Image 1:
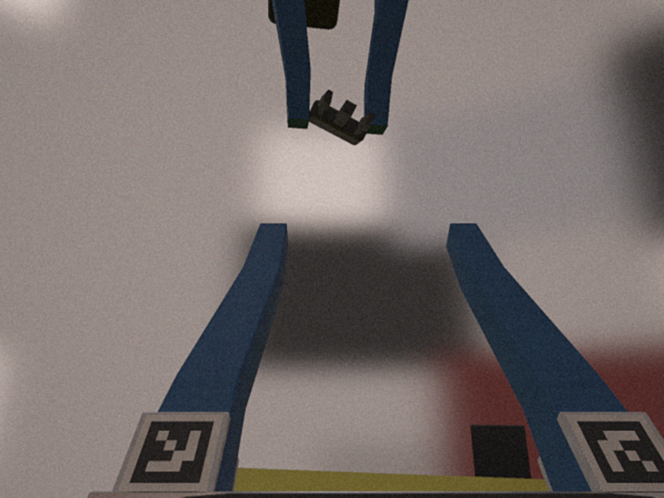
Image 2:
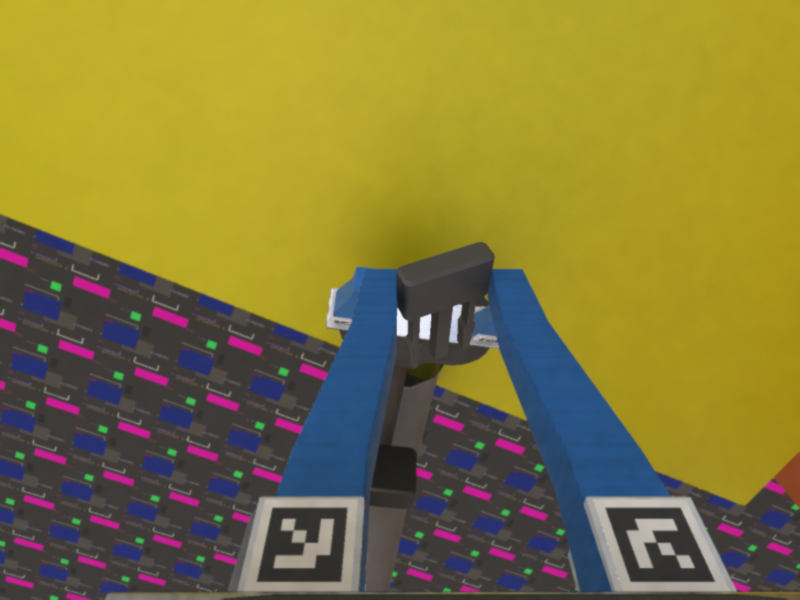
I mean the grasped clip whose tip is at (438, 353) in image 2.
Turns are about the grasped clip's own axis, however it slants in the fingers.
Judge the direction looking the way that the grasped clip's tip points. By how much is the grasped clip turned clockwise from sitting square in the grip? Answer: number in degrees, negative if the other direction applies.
-23

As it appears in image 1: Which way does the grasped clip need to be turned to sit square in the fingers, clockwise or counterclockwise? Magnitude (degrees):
23° counterclockwise

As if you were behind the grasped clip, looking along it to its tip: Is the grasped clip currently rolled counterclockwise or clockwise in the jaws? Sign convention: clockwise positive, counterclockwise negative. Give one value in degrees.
-23
